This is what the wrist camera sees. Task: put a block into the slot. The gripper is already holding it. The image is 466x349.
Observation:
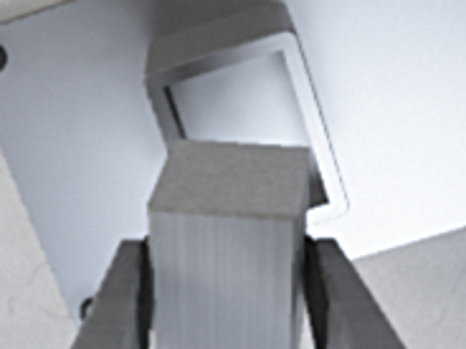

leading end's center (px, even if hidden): (242, 224)
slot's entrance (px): (248, 146)
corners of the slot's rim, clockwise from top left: (162, 87), (282, 49), (331, 204), (216, 238)
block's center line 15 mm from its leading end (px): (229, 276)
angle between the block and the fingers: 12 deg
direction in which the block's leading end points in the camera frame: [0.17, -0.43, 0.88]
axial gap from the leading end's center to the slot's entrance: 25.4 mm
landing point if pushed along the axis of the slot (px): (236, 164)
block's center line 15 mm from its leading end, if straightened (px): (246, 267)
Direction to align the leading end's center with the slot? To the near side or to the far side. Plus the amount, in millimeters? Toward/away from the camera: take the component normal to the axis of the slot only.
3.2 mm to the near side
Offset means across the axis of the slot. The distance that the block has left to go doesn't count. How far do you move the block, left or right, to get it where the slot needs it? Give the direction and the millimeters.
2.6 mm right
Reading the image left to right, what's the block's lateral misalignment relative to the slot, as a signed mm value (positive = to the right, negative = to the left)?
-2.6 mm
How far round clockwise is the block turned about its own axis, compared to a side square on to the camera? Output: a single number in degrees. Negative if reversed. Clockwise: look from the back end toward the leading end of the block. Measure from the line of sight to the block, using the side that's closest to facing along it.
-12
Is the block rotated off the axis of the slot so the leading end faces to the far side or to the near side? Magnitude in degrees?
5 deg to the near side
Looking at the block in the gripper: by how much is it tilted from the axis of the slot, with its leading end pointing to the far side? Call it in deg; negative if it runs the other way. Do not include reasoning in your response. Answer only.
-5
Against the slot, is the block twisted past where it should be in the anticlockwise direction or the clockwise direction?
clockwise
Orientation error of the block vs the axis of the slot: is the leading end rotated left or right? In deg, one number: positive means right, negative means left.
10
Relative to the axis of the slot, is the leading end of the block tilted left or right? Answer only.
right
